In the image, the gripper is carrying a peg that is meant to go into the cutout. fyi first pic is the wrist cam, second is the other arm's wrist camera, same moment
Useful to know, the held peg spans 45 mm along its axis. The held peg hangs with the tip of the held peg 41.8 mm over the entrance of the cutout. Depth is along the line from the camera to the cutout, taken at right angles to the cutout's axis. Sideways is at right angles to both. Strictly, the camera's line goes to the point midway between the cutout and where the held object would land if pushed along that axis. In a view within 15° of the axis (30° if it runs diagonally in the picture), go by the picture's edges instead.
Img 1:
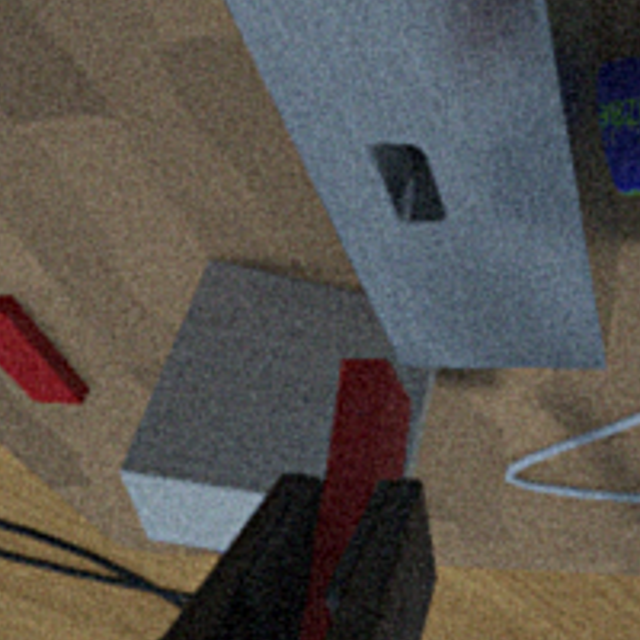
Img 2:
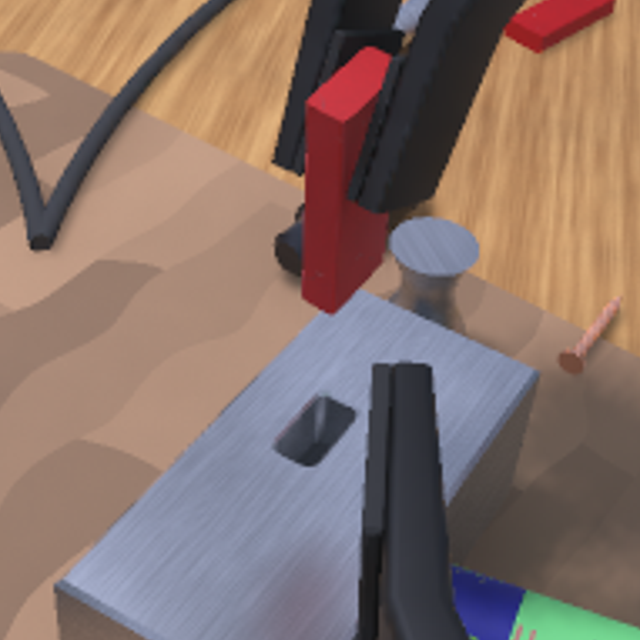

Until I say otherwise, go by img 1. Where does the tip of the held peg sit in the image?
x=378, y=382
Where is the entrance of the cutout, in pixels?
x=409, y=187
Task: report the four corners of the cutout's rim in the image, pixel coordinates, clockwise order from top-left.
x=367, y=145, x=420, y=146, x=447, y=224, x=398, y=224
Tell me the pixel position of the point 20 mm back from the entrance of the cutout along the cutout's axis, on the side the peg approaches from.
x=385, y=270
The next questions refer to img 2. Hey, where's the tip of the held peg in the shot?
x=343, y=278
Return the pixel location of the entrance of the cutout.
x=316, y=428
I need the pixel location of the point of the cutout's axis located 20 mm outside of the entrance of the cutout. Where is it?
x=324, y=355
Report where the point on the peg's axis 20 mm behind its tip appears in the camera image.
x=348, y=198
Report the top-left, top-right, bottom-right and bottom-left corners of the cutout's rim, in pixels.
x=321, y=390, x=361, y=410, x=312, y=467, x=270, y=447
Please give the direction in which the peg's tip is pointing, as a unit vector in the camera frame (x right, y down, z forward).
[-0.10, 0.62, 0.78]
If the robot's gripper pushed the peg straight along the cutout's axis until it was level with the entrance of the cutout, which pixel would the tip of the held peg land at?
x=325, y=440
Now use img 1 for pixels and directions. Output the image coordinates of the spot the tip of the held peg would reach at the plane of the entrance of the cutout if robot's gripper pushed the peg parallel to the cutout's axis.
x=428, y=194
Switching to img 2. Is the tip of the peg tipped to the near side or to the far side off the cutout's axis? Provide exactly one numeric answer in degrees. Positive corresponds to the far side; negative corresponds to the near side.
9
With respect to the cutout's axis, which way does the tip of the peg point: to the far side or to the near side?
Far side
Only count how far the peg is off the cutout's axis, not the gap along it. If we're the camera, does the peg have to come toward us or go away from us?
away from us
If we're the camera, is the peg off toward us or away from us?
toward us
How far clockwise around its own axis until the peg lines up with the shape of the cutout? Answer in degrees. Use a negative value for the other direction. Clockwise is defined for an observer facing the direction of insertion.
-4
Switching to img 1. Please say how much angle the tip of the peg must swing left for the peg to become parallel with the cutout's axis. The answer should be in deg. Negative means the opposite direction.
-7
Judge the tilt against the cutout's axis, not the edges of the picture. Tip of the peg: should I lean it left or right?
Right.
